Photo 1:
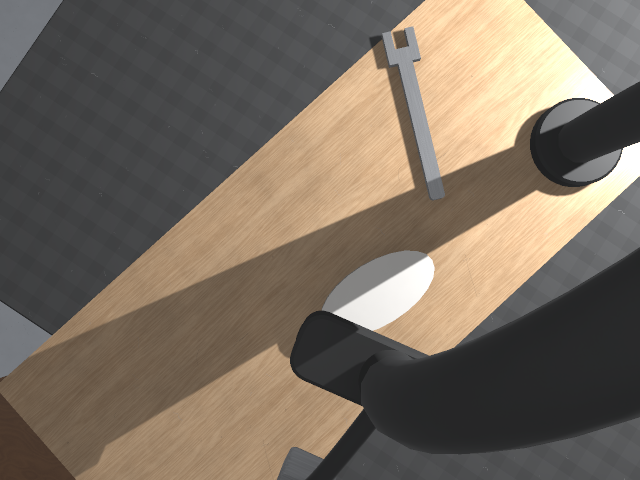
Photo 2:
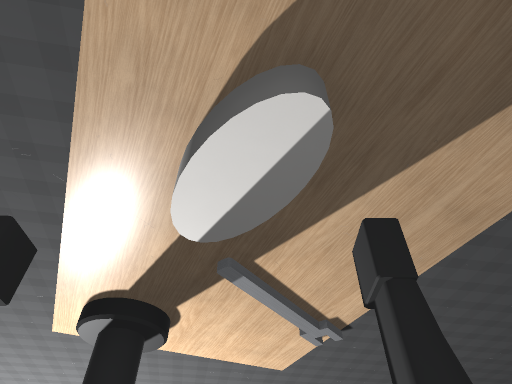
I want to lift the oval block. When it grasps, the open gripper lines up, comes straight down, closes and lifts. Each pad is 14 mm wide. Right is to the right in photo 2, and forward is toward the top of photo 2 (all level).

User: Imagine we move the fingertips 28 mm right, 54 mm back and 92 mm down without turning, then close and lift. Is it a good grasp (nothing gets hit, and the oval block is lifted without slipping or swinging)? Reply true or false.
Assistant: false

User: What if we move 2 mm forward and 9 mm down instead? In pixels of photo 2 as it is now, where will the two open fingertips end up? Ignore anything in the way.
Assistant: (38, 208) and (351, 209)

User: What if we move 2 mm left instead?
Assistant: (19, 233) and (348, 235)
